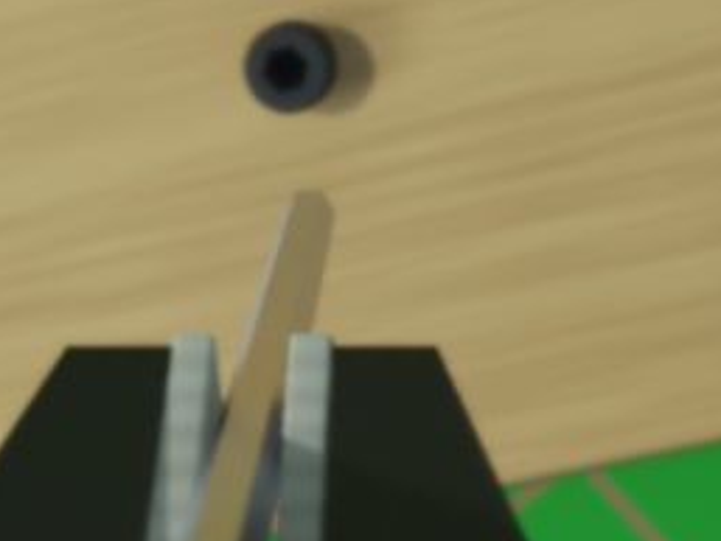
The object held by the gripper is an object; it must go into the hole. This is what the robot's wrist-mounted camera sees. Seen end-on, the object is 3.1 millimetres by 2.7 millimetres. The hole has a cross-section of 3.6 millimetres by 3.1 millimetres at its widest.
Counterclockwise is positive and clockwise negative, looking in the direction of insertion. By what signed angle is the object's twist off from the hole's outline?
-14°
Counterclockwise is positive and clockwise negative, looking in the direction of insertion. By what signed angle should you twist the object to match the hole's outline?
+14°
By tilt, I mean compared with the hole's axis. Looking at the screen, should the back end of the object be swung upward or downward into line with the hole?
upward
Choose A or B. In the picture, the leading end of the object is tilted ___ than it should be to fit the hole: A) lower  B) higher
B
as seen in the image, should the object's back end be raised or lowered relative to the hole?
it should be raised.
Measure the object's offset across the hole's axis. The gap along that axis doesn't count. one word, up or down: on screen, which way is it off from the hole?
down
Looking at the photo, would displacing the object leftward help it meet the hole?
Yes
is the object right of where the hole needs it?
yes
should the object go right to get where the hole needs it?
no
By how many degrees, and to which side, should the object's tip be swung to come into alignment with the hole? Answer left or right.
5 degrees, right
